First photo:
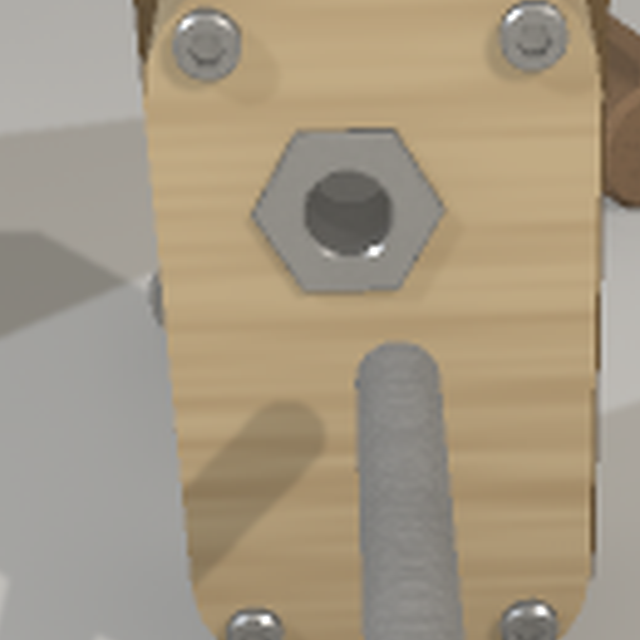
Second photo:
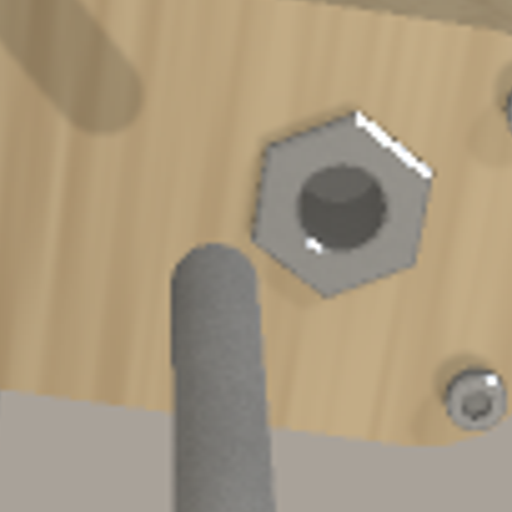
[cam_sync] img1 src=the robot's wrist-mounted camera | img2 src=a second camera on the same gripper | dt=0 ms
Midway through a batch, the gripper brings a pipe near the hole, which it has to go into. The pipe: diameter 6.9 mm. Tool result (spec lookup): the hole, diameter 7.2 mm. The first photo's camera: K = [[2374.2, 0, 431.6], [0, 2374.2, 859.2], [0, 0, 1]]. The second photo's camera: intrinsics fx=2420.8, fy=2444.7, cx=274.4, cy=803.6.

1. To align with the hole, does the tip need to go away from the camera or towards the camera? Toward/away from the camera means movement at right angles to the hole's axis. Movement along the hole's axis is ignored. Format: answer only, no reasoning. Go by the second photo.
Towards

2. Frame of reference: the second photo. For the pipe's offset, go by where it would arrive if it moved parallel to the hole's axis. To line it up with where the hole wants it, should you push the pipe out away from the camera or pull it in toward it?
Pull in

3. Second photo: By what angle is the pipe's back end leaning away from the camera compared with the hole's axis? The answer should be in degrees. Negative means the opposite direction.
1

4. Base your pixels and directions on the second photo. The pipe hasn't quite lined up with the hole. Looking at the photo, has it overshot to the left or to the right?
It has overshot to the left.

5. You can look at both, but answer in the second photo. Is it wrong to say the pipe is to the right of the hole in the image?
Yes

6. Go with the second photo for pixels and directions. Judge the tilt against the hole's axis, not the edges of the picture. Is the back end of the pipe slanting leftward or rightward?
It slants rightward.

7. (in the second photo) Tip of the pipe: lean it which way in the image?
Right
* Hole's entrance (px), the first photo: [348, 216]
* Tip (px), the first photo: [397, 380]
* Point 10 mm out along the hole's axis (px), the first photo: [347, 270]
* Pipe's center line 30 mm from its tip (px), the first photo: [409, 567]
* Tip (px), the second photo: [214, 284]
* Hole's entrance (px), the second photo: [341, 210]
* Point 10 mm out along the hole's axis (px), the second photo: [344, 259]
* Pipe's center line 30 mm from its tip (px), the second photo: [222, 474]
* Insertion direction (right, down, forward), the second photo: [0.00, -0.58, 0.81]
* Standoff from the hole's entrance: 9.8 mm
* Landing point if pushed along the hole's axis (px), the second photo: [216, 235]
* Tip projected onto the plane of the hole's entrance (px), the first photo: [396, 325]

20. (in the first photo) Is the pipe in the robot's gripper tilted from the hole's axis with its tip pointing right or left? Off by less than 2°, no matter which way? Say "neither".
neither

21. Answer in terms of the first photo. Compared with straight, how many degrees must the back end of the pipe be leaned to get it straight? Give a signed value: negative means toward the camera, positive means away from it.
+2°

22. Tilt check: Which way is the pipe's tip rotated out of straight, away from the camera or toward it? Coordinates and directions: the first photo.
The tip is rotated 2° away from the camera.
